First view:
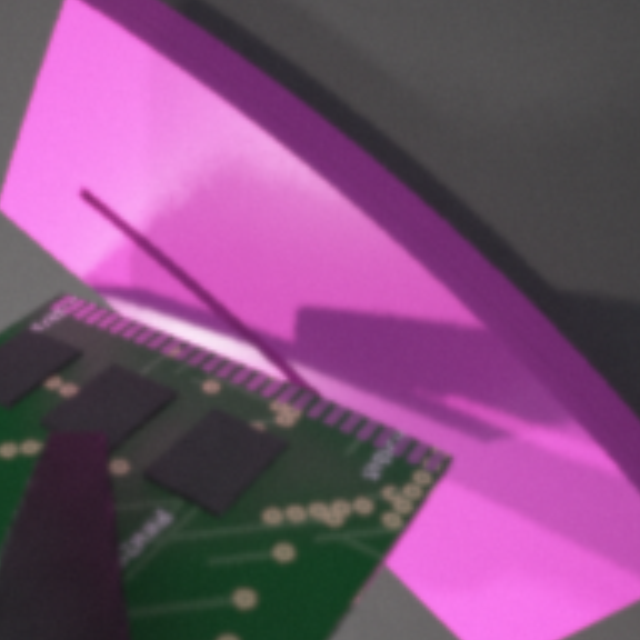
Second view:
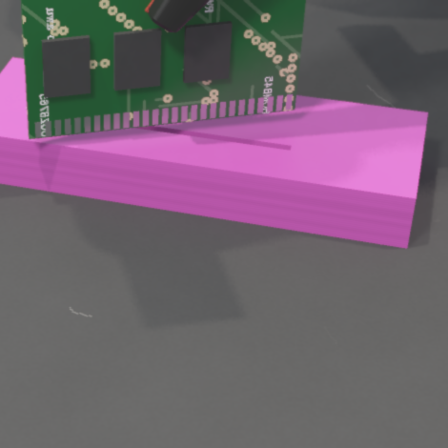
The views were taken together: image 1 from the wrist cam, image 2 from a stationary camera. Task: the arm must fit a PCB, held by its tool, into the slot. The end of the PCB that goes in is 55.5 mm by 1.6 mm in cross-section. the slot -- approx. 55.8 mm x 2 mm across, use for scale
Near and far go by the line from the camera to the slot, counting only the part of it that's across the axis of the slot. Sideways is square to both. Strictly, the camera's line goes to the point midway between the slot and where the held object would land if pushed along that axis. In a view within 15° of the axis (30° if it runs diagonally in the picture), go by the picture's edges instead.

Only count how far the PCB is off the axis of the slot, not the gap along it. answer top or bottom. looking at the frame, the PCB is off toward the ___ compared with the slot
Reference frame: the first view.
bottom
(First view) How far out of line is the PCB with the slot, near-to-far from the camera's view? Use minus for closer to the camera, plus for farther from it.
+1.8 mm
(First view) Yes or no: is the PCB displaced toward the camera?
No
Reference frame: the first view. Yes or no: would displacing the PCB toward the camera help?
Yes
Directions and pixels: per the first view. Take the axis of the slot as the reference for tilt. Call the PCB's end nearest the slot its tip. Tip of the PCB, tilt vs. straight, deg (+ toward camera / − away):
3°
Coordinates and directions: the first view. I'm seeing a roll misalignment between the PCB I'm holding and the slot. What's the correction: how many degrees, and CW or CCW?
27° CW
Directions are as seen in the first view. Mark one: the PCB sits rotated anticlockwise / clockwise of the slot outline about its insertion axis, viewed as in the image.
anticlockwise
